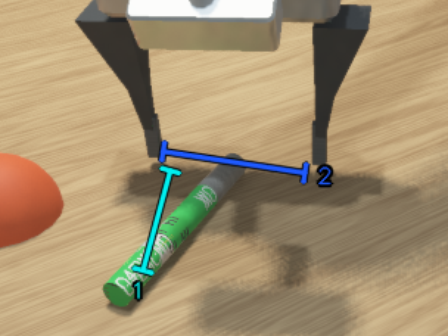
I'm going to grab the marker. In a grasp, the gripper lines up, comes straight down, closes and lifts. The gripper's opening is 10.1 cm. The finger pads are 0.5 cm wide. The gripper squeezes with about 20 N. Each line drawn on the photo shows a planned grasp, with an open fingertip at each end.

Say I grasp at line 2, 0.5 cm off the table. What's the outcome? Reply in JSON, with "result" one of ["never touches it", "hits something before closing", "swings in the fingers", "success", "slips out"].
{"result": "never touches it"}
